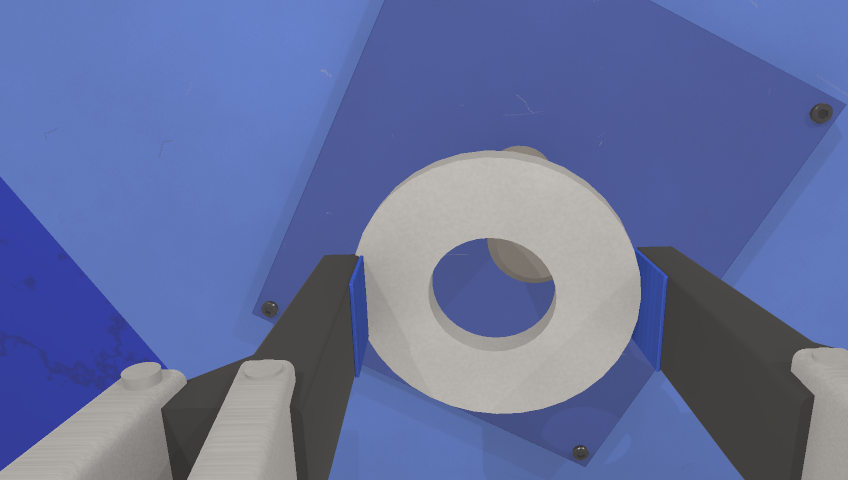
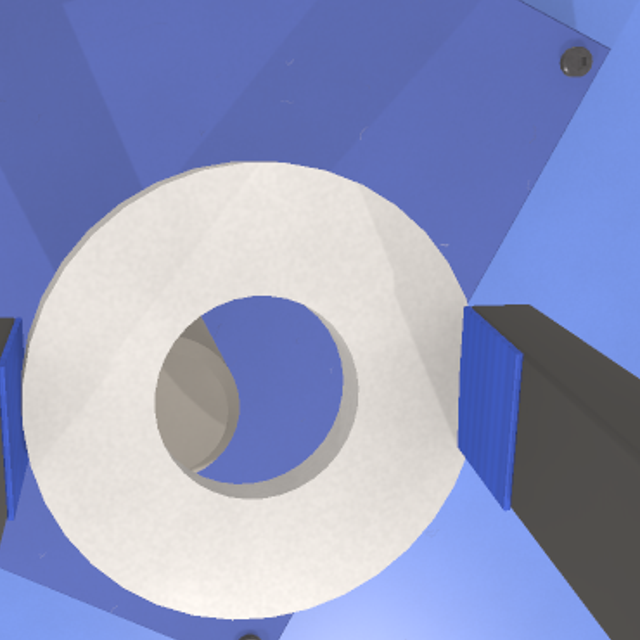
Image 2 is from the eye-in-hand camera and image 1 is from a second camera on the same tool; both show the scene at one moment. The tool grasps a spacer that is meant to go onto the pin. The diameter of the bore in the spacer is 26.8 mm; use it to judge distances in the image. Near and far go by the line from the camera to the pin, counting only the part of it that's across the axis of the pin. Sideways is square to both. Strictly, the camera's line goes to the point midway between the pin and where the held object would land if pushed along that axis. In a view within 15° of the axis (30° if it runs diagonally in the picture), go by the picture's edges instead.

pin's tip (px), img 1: (536, 241)
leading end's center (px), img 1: (492, 284)
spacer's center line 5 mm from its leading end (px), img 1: (491, 295)
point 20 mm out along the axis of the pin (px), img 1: (546, 274)
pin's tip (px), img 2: (164, 414)
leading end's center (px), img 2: (246, 387)
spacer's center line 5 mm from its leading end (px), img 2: (256, 397)
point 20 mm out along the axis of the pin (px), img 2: (180, 468)
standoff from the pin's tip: 0.0096 m
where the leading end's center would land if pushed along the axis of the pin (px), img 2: (234, 366)
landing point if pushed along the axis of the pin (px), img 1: (491, 268)
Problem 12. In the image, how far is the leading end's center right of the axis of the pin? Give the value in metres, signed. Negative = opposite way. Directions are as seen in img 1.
-0.0111
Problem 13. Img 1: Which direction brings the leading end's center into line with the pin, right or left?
right
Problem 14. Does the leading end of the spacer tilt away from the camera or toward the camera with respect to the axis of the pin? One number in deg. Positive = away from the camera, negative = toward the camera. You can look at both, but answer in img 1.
-3
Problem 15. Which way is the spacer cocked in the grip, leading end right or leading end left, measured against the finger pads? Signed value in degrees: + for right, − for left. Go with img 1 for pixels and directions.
9
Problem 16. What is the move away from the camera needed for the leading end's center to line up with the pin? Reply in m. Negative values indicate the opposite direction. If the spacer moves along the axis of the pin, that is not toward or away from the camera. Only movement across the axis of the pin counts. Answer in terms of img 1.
-0.0048
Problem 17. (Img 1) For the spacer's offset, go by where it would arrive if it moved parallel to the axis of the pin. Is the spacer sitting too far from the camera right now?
Yes
